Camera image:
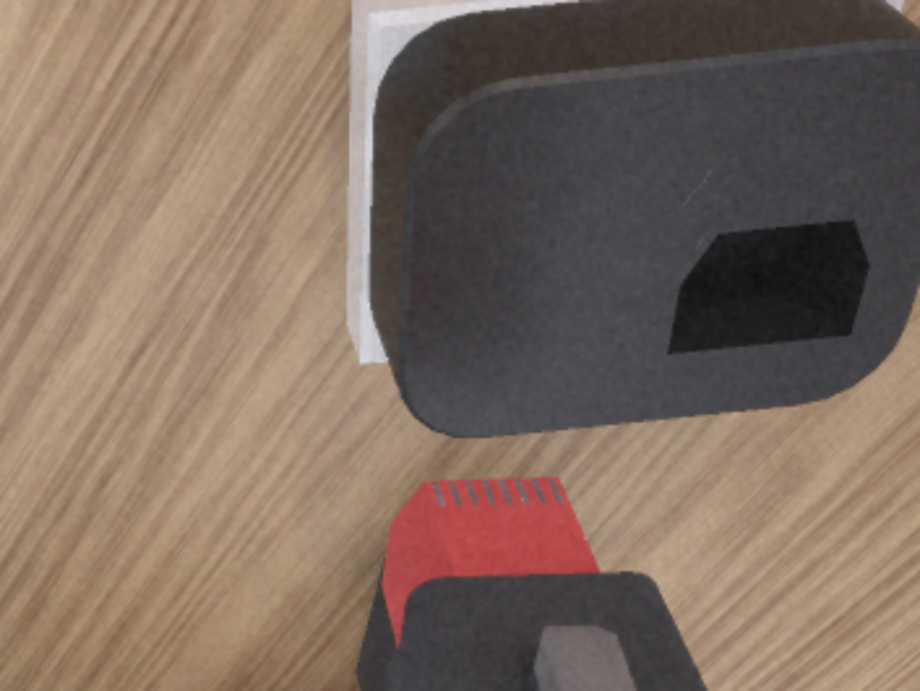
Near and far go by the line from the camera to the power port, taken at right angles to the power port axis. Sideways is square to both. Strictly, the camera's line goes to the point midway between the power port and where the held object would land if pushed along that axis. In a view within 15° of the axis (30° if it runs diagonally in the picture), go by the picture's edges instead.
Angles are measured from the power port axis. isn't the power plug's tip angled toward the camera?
no

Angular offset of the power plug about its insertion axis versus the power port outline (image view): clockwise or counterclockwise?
clockwise

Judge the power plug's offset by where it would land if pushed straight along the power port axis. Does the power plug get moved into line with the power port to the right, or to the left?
right

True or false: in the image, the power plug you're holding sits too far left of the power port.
True
